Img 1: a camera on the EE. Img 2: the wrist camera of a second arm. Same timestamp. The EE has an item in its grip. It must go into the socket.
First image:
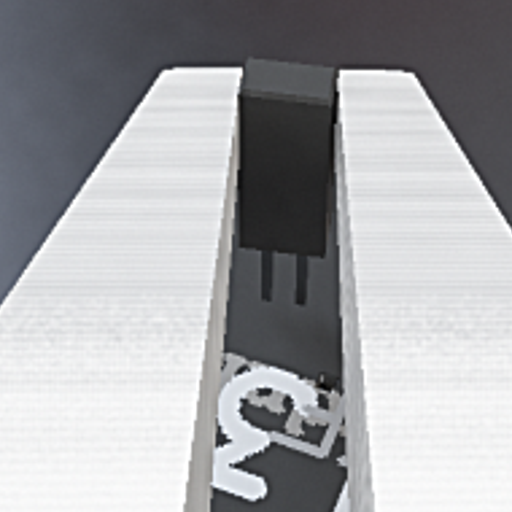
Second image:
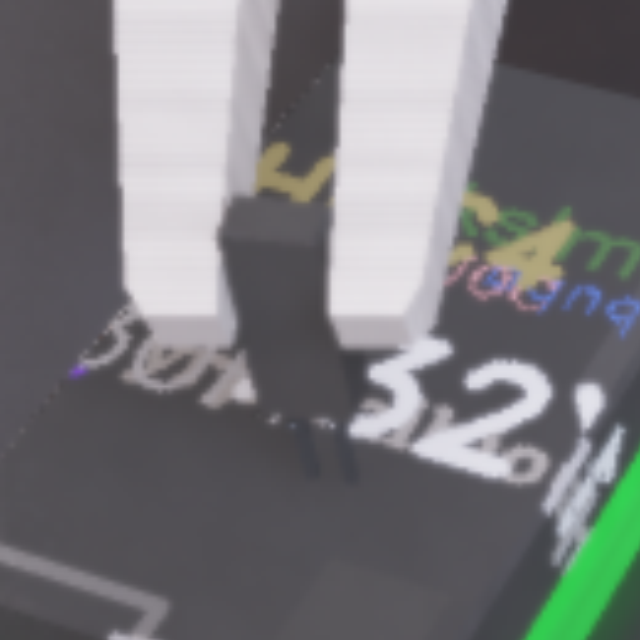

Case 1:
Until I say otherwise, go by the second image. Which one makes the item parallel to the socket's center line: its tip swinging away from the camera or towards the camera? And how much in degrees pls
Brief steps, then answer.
Tip at (332, 477)
20 mm back along its center line: (279, 240)
If it were straight, that would be at (279, 240)
The difference has a component of 0.0 px towards the camera
At about 11.57 px/mm, that's 0.0 / 11.57 = 0.0 mm
Its top leans asin(0.0 / 20) = 0° that way
=> 0°
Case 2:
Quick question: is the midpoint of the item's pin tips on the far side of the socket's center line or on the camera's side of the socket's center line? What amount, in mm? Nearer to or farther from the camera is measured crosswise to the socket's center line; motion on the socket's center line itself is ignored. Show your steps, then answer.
The second image: tip at (332, 477), socket at (283, 416)
The first image: tip at (284, 299), socket at (343, 387)
Let g be the gap along the axis, d the offset away from the second image's camera, and s the offset to the right in the second image
s ≈ 2.2 mm
In the second image it looks -4.4 mm out along the axis: 0.71 g + 0.7 d - 0.01 s = -4.4
In the first image it looks 5.9 mm out along the axis: 0.58 g - 0.76 d - 0.29 s = 5.9
Solving: g = 1.3 mm, d = -7.6 mm
=> camera's side, 7.6 mm
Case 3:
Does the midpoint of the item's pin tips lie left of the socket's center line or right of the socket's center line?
right
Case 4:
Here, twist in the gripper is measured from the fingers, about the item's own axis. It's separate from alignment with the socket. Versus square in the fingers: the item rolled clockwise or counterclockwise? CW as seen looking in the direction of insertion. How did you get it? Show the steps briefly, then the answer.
Across its tip, its midline runs from (307, 474) to (357, 480)
Square in the fingers, that would run from (306, 477) to (358, 477)
So it's rolled about 9° clockwise
=> clockwise
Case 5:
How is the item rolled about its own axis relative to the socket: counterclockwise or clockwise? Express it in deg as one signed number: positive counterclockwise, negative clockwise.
13
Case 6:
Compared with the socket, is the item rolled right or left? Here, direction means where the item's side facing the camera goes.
right
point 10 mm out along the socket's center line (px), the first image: (349, 294)
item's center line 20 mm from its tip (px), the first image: (288, 98)
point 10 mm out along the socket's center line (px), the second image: (256, 305)
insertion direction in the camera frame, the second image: [0.03, 0.66, 0.75]
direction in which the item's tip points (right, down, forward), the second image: [0.03, 0.66, 0.75]
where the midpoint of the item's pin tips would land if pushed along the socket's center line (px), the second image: (335, 491)
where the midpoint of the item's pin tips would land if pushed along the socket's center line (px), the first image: (283, 310)
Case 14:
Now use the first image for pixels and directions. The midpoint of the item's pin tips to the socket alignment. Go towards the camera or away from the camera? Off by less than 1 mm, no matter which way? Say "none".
towards
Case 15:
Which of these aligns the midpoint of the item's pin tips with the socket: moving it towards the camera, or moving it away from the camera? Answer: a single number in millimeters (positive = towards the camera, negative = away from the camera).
6.5
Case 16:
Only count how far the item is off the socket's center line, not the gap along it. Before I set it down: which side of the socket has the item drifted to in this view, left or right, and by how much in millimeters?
Left, 4.5 millimeters
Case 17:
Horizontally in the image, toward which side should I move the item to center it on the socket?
The right.
